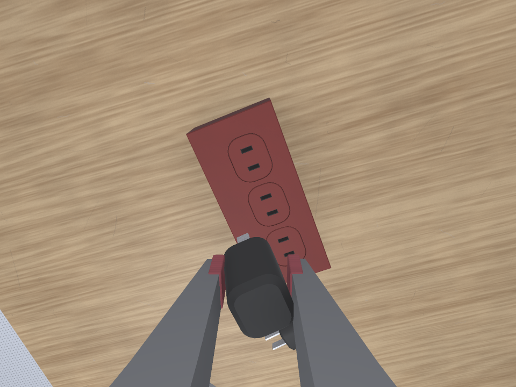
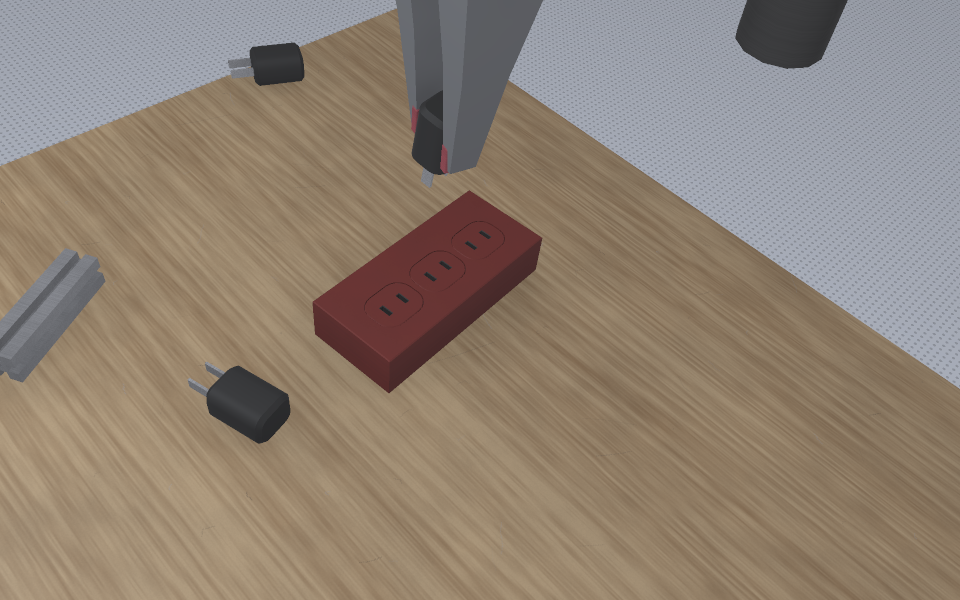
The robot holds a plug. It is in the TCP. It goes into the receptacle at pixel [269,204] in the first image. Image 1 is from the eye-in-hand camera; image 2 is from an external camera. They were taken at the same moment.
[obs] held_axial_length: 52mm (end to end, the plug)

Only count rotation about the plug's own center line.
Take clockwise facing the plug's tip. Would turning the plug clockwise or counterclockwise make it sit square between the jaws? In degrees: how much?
counterclockwise, 22°
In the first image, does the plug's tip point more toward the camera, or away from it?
away
